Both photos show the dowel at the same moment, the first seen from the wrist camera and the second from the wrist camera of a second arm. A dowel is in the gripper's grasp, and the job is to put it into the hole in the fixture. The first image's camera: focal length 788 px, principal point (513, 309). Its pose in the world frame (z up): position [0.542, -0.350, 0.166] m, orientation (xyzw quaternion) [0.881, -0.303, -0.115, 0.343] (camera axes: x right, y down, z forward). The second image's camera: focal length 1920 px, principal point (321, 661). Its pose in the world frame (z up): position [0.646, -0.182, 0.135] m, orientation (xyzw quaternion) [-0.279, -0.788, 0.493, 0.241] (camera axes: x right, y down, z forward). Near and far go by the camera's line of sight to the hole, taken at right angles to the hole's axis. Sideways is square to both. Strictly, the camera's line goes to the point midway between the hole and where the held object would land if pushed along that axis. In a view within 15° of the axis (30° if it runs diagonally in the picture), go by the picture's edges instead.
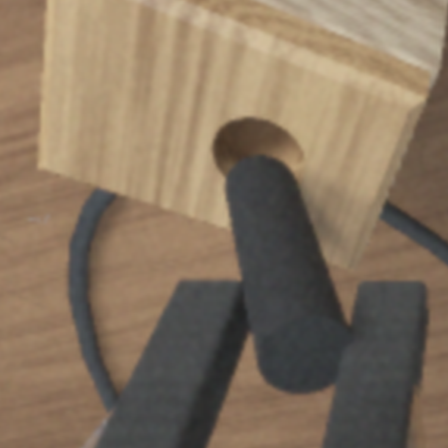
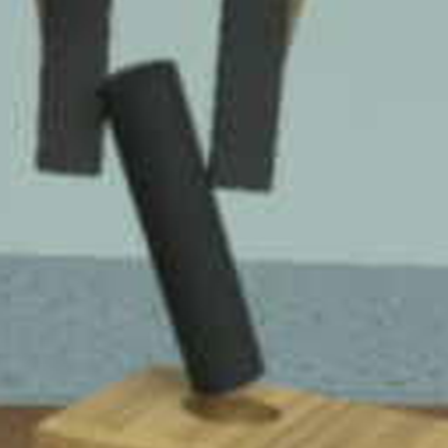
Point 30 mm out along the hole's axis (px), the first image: (205, 283)
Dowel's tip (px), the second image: (228, 378)
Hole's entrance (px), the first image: (259, 158)
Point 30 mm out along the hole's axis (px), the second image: (250, 197)
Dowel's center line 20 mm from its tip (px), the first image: (278, 250)

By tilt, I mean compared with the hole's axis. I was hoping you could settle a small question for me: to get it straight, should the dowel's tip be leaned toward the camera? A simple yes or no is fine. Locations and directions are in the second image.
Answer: Yes

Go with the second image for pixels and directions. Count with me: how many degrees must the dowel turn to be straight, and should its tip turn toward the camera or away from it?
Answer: 8 degrees, toward the camera.

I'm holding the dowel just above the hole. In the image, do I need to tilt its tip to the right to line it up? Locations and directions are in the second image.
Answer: No

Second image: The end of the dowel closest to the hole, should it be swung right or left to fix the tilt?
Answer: It should be swung left.
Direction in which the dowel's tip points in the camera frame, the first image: [-0.36, -0.54, 0.76]
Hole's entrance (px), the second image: (231, 409)
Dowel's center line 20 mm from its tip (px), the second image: (188, 247)
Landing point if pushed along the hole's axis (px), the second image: (226, 403)
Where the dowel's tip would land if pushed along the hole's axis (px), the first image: (266, 174)
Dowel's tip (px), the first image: (261, 188)

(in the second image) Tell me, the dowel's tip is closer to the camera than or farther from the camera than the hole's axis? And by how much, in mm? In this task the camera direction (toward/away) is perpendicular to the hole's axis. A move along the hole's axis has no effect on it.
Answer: 2.9 mm farther

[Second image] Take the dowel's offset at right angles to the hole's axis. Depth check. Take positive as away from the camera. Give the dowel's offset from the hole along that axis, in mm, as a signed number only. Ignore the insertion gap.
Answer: +2.9

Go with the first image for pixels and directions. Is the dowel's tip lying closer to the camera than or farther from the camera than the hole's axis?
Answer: Farther

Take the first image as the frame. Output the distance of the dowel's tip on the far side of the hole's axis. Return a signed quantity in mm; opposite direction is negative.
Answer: +2.3

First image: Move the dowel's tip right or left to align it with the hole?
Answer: Left

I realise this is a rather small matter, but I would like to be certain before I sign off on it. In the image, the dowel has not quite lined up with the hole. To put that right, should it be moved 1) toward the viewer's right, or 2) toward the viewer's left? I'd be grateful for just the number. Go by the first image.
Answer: 2
